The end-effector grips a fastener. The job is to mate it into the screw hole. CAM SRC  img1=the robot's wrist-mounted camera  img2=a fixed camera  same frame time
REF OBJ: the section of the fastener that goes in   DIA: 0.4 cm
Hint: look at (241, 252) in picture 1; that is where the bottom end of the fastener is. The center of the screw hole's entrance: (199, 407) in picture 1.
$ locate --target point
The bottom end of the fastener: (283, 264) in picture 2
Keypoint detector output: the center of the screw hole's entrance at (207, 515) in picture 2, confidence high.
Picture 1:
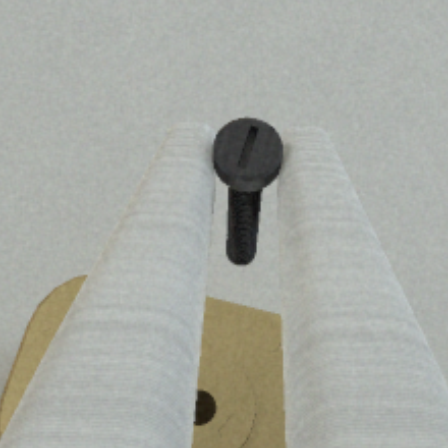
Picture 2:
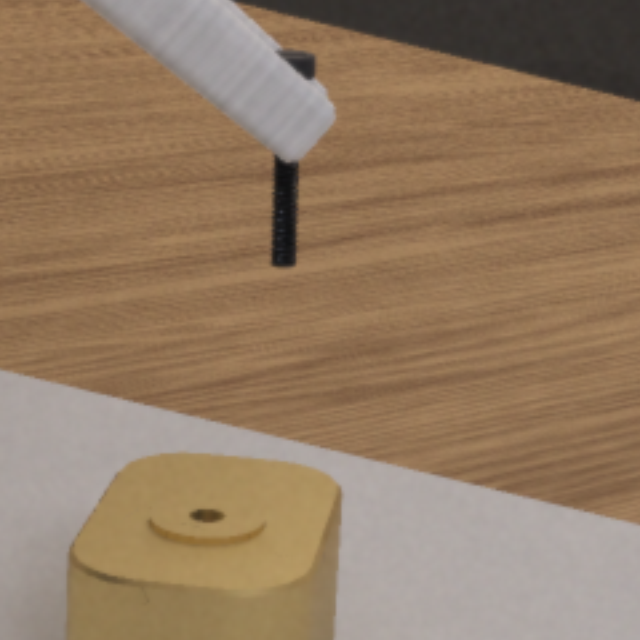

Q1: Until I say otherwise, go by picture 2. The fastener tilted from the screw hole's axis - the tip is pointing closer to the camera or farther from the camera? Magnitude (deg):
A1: Farther, 1 degree
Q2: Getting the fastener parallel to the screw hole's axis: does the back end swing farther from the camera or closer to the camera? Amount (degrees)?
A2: Farther, 1 degree
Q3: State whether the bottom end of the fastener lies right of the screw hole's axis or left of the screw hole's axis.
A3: Right
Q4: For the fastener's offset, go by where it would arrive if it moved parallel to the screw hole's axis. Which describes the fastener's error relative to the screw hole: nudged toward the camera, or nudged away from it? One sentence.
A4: It's nudged toward the camera.
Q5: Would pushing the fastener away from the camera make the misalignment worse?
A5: No
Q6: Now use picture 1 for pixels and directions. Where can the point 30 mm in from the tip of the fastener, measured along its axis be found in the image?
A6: (247, 152)
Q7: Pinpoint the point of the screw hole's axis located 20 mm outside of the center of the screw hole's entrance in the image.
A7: (195, 370)
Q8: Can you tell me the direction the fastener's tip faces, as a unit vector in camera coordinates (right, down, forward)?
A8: [-0.01, 0.52, 0.85]
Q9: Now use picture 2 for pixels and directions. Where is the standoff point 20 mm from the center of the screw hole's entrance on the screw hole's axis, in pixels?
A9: (212, 391)
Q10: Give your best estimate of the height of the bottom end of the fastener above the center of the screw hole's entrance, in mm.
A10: 42 mm
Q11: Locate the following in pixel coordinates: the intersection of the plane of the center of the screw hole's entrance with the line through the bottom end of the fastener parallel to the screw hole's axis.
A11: (270, 531)
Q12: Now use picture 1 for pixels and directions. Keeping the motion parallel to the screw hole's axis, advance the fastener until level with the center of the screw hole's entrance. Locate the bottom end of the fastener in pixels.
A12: (238, 350)
